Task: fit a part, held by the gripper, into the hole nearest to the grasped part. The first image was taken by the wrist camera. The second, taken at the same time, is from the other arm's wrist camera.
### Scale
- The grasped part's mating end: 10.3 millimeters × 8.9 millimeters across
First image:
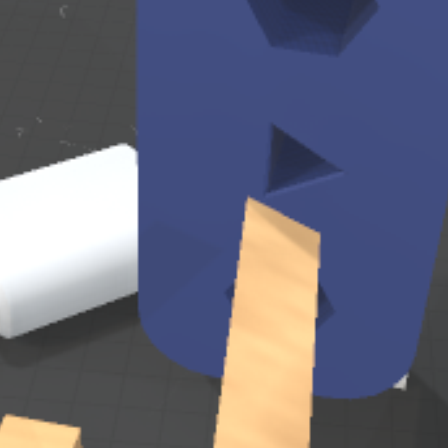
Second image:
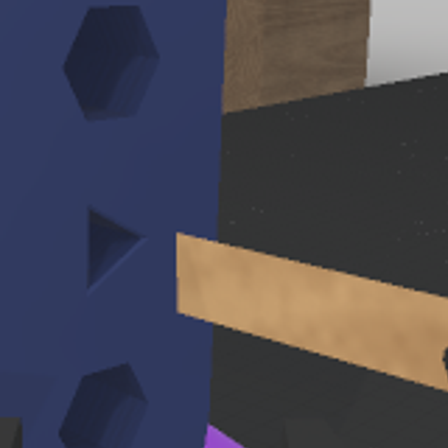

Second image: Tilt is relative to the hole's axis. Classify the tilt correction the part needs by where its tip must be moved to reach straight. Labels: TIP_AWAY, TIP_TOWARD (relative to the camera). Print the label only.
TIP_AWAY
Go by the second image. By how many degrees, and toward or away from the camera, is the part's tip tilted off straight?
6 degrees, toward the camera.
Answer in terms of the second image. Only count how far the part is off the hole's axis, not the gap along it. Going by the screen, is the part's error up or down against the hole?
The error is up on the screen.
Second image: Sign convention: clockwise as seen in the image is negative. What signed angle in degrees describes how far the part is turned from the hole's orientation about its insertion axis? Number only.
4
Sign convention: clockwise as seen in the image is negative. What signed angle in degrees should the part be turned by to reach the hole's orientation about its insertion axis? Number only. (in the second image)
-4
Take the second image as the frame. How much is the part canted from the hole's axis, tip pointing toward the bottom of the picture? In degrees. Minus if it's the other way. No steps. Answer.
3
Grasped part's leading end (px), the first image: (271, 231)
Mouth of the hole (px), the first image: (293, 165)
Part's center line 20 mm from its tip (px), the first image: (260, 343)
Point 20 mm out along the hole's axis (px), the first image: (266, 258)
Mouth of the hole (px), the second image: (108, 246)
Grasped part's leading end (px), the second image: (192, 266)
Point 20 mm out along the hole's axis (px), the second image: (216, 281)
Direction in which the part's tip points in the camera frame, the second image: [-0.76, -0.17, 0.63]
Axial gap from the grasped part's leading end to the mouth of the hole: 16 mm
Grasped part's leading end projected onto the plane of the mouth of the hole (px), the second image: (108, 239)
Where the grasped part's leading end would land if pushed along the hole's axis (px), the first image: (292, 159)
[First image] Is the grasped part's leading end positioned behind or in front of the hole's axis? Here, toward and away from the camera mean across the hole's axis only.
In front
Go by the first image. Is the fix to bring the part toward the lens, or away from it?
Away from the lens, 1 mm.
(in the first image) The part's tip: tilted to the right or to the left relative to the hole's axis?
Left
